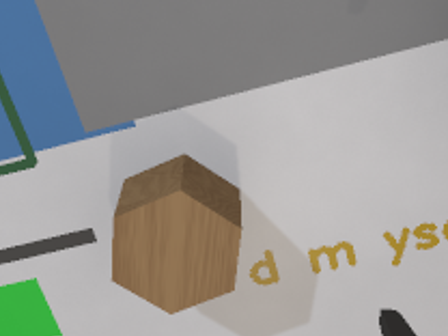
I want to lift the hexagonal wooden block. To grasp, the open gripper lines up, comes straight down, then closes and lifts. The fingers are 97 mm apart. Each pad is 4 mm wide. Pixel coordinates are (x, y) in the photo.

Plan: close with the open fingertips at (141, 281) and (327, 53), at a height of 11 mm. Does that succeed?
Yes
